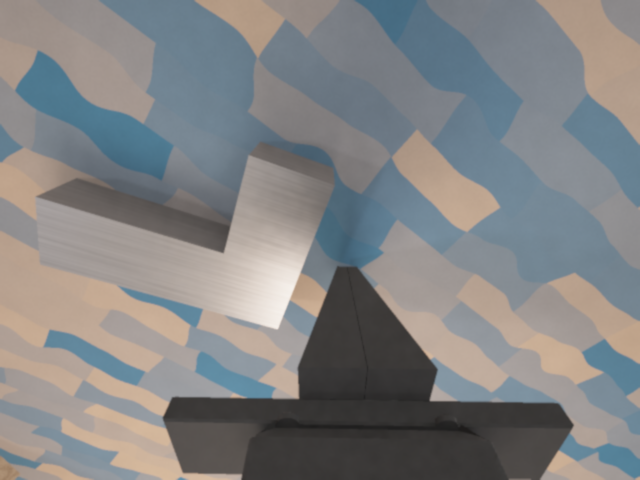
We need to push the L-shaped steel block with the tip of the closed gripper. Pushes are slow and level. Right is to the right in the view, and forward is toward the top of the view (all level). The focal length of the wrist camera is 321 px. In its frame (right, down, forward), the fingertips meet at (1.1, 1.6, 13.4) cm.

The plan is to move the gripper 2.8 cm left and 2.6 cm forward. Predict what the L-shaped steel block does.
It slides, and turns counterclockwise by about 20° (seen from above).

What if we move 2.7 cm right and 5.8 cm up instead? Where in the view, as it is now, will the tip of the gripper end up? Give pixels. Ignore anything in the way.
(462, 407)

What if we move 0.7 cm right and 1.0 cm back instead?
(360, 298)

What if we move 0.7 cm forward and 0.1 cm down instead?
(346, 263)

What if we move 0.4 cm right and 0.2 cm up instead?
(356, 280)
